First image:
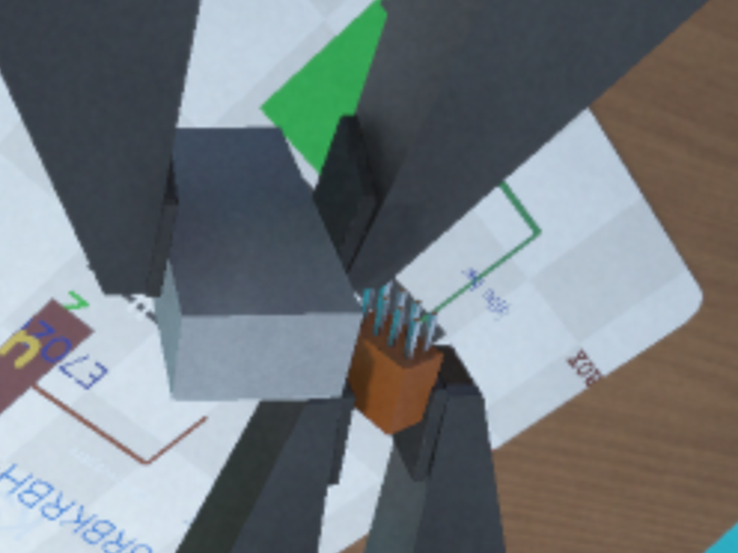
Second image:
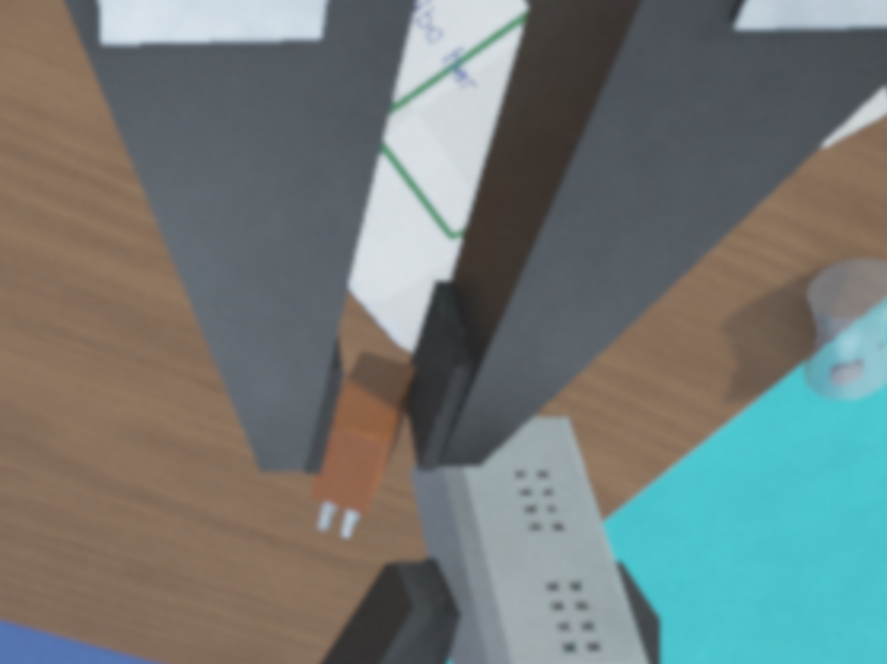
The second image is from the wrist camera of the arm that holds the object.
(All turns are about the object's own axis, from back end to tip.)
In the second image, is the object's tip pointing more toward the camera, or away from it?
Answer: Away
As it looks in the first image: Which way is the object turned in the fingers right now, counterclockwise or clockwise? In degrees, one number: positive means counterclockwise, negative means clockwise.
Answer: +26.4
